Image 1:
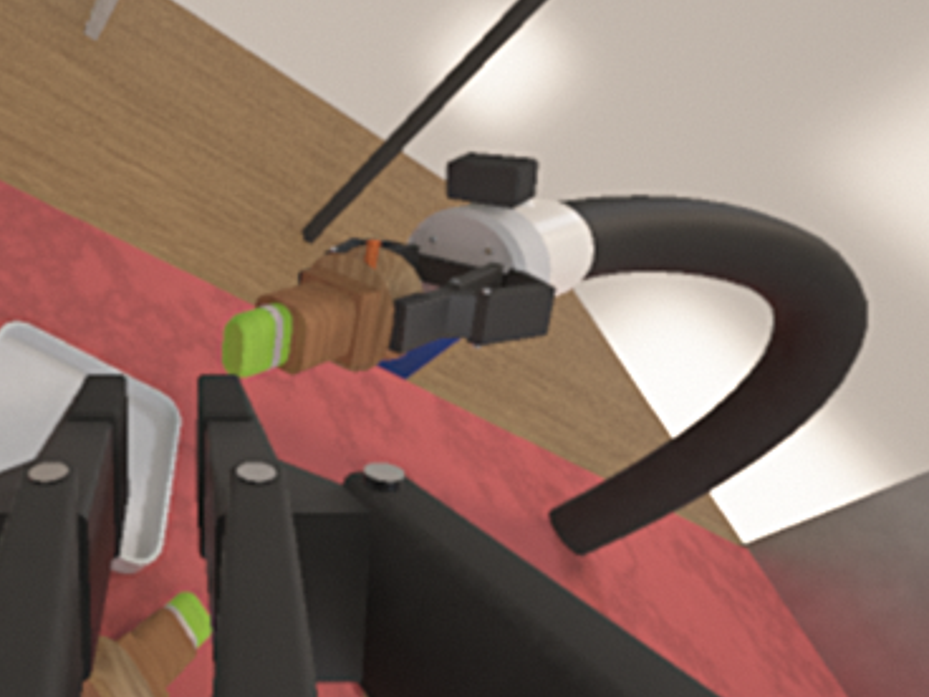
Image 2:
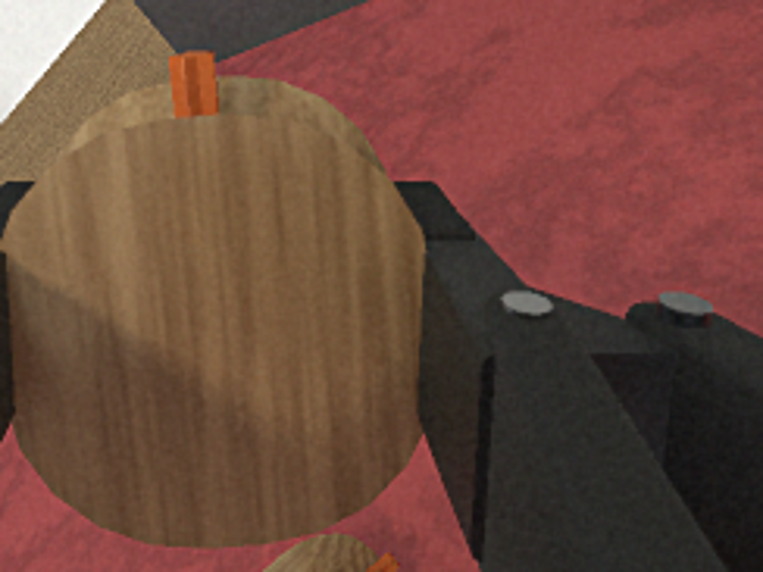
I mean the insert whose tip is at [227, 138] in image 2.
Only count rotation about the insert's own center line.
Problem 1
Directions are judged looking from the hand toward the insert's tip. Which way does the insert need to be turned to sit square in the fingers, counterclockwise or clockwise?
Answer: Clockwise
